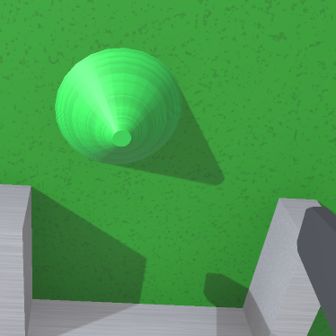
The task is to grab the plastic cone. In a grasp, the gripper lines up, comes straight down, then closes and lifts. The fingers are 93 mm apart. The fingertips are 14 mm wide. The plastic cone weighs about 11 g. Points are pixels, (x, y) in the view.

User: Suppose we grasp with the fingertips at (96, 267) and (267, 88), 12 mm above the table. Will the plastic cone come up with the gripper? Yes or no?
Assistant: No
